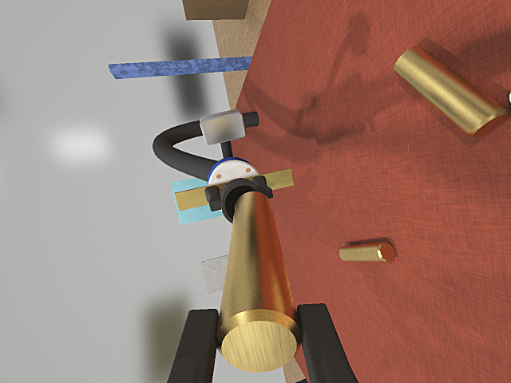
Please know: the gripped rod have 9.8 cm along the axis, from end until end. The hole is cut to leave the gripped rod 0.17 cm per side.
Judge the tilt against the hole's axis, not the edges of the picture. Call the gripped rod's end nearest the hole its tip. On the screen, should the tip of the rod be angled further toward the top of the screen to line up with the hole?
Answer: No

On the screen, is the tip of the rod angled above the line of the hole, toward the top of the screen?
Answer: Yes

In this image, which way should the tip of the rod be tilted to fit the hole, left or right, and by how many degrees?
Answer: Left, 7.3 degrees

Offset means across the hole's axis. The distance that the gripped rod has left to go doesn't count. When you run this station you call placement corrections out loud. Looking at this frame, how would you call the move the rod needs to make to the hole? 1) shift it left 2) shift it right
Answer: 1

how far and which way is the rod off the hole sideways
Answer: 5.4 mm right

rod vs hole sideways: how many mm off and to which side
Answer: 5.4 mm, right
